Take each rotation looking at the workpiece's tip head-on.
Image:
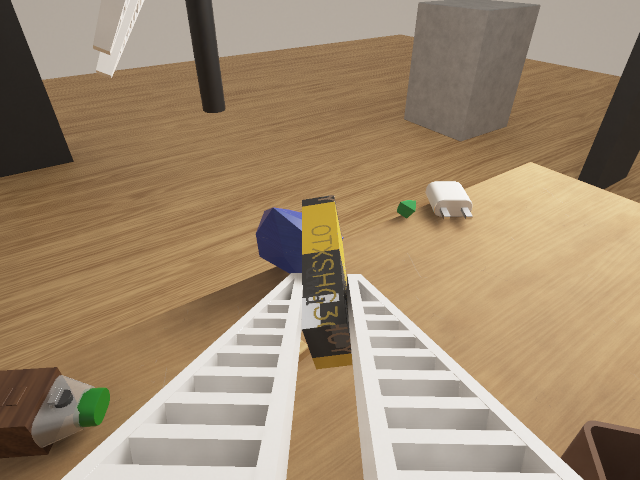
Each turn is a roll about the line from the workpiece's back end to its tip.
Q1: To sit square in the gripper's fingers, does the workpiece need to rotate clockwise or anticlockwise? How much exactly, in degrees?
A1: 10.3° anticlockwise
